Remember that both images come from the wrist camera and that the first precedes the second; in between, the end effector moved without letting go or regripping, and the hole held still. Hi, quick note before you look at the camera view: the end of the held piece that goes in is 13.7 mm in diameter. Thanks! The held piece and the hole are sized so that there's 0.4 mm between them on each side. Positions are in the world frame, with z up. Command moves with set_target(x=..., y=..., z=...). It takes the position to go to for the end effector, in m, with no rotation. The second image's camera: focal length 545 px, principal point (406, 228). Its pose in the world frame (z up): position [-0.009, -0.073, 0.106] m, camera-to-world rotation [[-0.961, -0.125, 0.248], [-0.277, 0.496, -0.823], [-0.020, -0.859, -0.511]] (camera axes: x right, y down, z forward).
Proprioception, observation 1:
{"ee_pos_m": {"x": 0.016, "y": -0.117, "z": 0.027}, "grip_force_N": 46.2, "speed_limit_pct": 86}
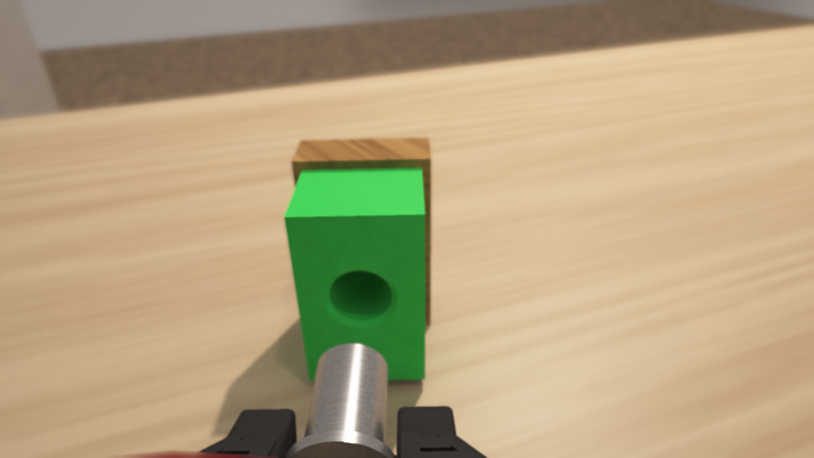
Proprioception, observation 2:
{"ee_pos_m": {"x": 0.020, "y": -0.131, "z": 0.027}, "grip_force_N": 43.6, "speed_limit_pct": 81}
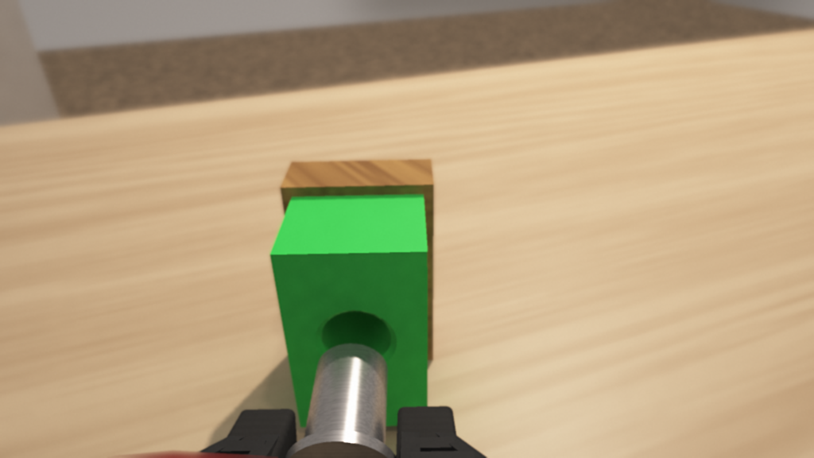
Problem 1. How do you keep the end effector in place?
set_target(x=0.020, y=-0.131, z=0.027)
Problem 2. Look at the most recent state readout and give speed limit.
81%
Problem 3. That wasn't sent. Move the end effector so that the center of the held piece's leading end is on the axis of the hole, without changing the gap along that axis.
set_target(x=0.020, y=-0.131, z=0.027)
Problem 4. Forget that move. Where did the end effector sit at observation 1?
{"x": 0.016, "y": -0.117, "z": 0.027}
